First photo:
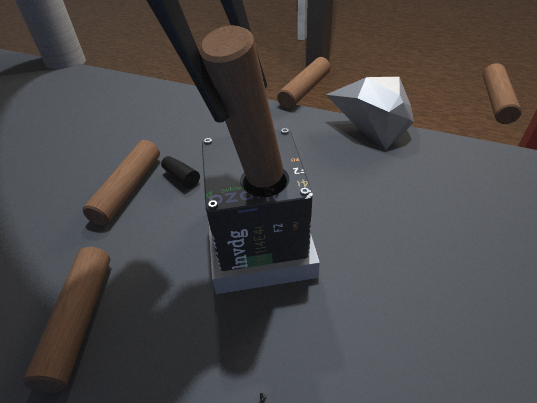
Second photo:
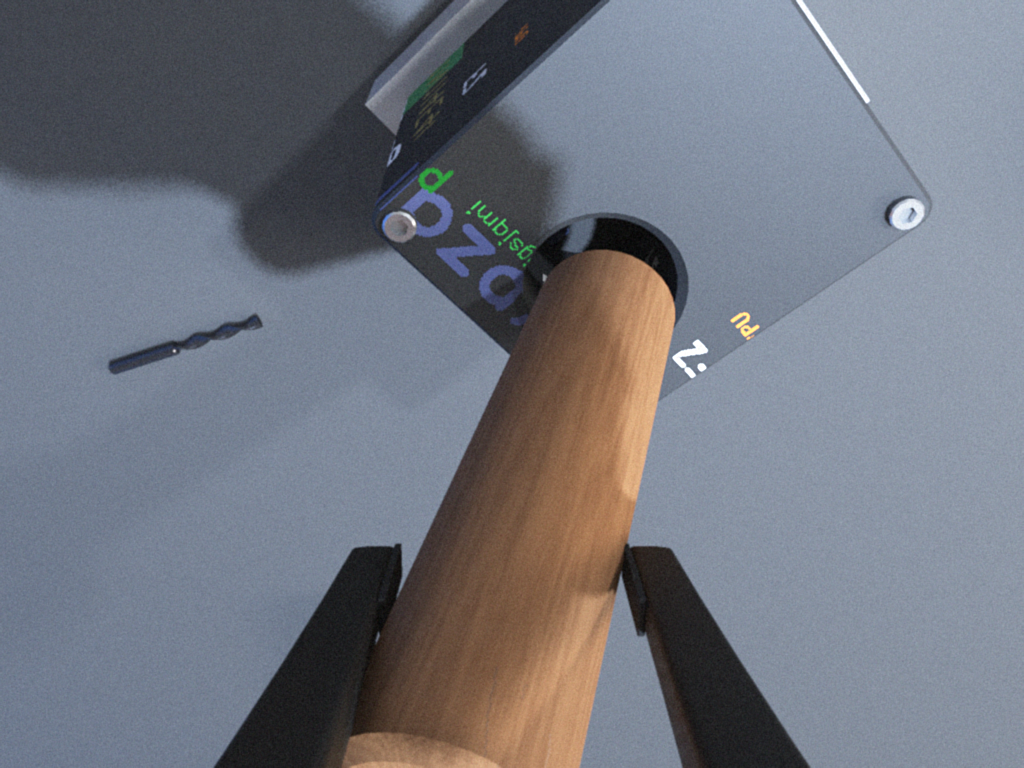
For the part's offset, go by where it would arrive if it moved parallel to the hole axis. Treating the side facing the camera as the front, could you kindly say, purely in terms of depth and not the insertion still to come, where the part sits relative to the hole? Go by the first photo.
Behind it
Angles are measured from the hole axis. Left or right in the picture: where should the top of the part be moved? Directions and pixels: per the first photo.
Right
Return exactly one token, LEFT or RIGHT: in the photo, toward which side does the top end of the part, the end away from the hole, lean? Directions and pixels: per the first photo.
LEFT
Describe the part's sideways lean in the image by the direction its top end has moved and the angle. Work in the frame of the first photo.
Left, 8°
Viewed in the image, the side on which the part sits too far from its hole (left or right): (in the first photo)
Right
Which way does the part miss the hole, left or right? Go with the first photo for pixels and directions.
right
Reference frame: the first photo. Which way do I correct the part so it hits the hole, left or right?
left
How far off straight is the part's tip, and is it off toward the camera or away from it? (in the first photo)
12°, away from the camera
